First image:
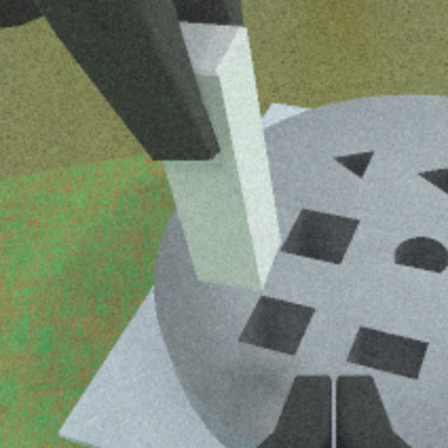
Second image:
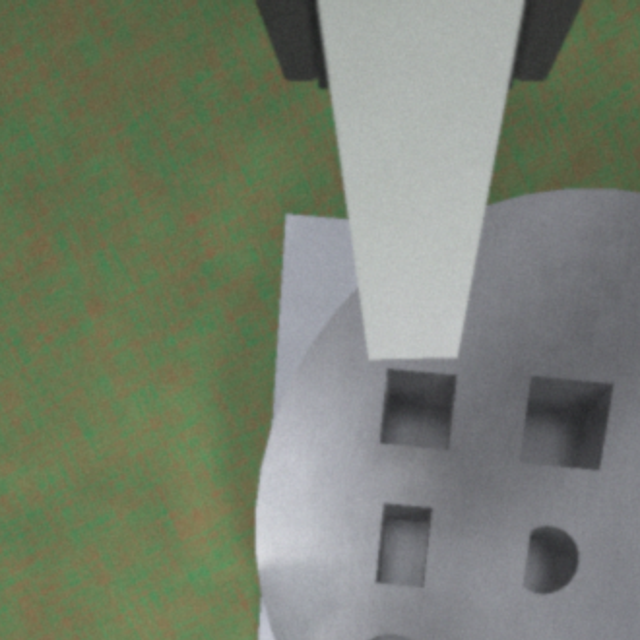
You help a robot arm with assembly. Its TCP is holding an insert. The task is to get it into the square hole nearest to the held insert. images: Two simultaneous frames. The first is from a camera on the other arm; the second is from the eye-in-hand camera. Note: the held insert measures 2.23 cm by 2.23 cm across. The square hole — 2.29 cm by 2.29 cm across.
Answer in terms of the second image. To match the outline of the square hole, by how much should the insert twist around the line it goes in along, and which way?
Clockwise, 6°.
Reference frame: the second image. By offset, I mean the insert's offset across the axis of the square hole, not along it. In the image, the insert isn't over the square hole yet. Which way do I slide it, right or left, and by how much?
Right, 2.4 mm
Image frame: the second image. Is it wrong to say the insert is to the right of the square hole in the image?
Yes
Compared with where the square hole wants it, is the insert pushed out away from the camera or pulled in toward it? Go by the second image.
Pushed out
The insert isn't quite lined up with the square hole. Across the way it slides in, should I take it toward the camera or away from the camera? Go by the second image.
toward
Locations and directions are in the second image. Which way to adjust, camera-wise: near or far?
Near.
